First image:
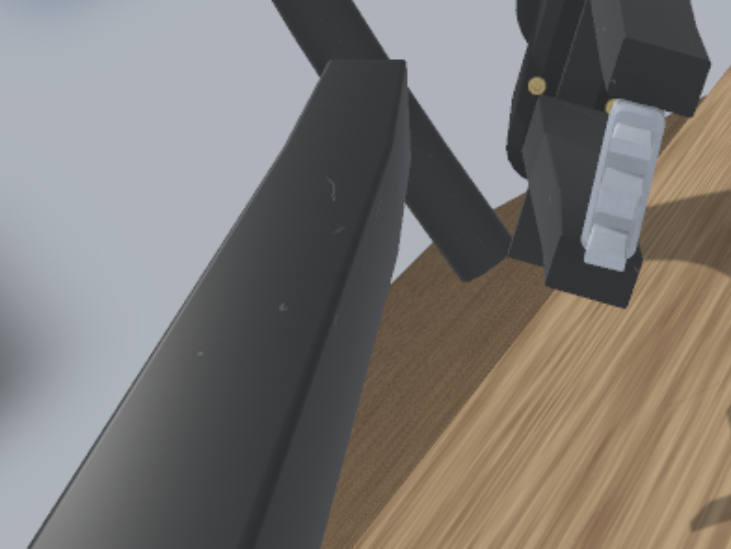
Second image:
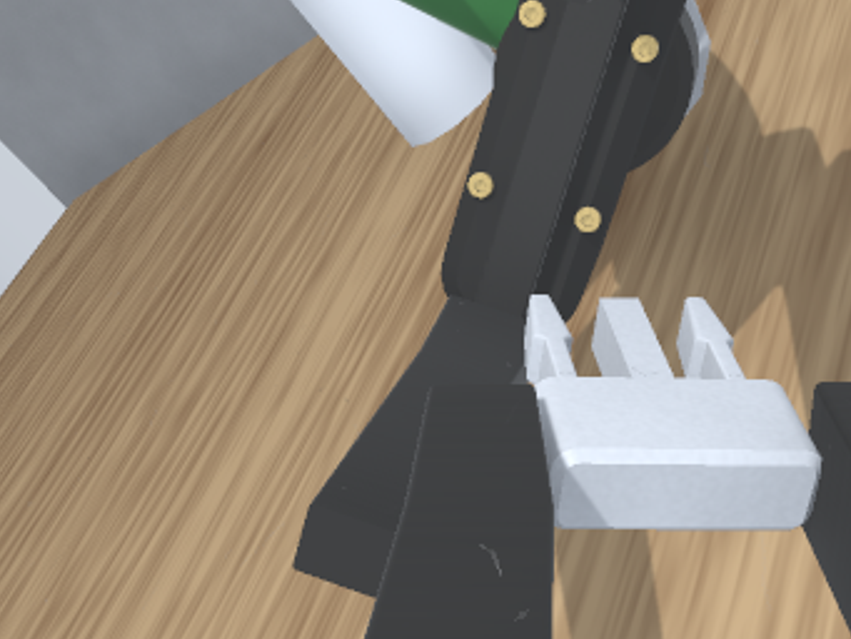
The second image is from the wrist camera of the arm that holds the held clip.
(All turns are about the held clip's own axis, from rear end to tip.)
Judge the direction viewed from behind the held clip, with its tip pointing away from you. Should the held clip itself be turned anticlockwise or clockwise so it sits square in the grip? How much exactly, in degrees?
Anticlockwise, 5 degrees

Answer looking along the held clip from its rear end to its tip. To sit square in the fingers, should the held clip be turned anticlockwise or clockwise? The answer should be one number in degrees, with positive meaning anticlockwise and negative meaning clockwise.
5

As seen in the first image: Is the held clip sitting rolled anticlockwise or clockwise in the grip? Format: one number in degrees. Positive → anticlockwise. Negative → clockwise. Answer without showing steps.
5
